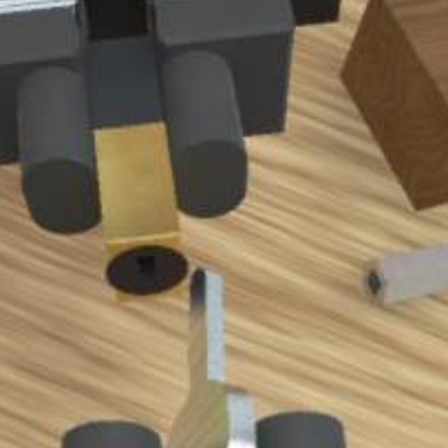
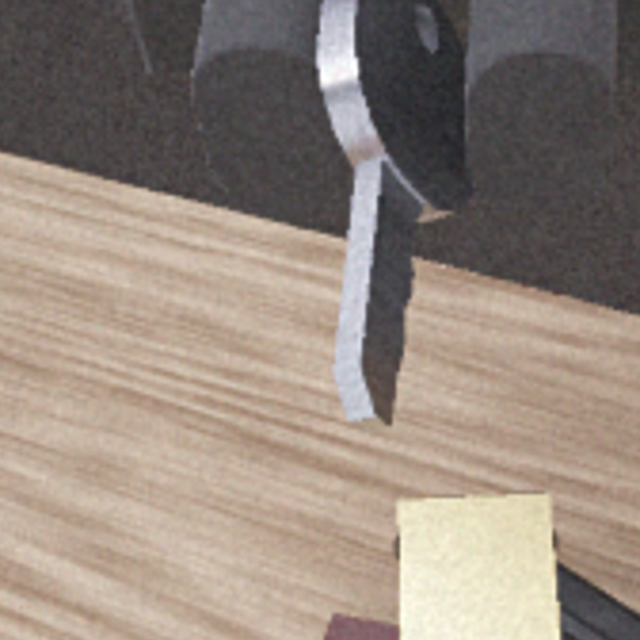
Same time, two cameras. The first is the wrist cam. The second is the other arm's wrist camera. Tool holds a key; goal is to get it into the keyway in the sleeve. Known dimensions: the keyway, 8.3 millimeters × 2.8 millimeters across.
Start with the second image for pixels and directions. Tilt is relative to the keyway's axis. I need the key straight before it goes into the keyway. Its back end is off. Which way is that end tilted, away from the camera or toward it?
Toward the camera.
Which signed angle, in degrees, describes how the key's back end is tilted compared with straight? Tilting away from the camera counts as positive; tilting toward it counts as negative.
-7.4°
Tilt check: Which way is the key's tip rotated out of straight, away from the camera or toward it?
The tip is rotated 7.4° away from the camera.
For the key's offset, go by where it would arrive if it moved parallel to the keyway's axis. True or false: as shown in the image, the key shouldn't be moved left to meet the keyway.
True
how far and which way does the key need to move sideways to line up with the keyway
8.6 mm right
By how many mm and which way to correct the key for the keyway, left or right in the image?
8.6 mm right
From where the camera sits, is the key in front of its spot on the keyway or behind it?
in front
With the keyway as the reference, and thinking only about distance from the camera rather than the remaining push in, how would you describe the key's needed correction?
Further from the camera
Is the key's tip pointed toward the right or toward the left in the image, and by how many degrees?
Toward the left, 6.2°
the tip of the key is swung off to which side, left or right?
left
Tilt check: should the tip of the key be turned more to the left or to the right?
right
